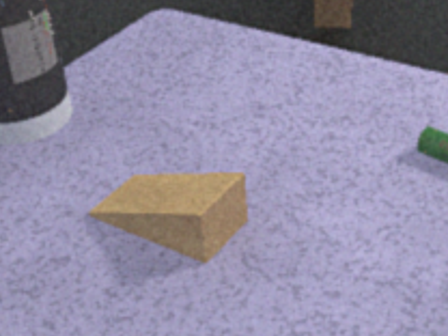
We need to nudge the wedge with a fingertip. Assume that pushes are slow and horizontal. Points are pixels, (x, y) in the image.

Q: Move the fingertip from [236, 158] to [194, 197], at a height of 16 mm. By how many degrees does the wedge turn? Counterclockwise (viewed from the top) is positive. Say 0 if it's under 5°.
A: -20
